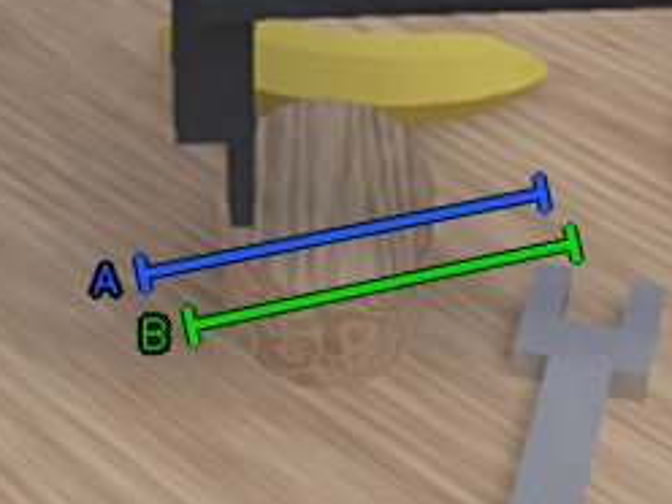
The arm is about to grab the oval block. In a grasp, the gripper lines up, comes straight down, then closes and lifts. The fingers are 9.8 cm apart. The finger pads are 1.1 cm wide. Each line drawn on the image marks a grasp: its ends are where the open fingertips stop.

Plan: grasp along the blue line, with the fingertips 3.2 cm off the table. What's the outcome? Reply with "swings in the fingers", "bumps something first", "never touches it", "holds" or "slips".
never touches it
